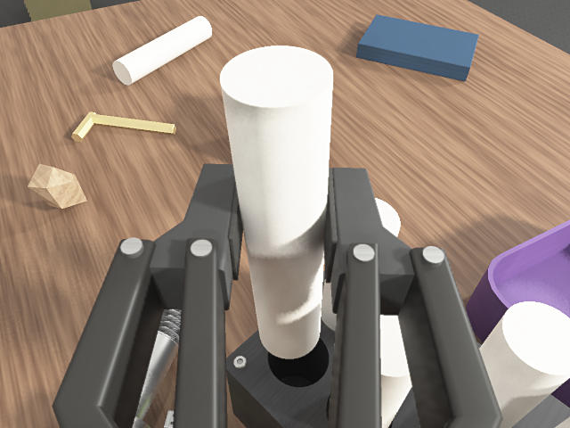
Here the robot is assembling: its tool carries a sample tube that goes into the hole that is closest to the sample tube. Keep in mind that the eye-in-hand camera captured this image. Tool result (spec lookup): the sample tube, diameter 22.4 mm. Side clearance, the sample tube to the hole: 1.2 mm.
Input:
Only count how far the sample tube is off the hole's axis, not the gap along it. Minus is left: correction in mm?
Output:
4.1 mm
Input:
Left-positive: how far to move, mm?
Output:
-4.1 mm
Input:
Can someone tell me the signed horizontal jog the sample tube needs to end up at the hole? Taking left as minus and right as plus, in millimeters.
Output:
+4.1 mm
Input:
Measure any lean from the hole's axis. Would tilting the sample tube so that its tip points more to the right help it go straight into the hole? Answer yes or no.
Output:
no
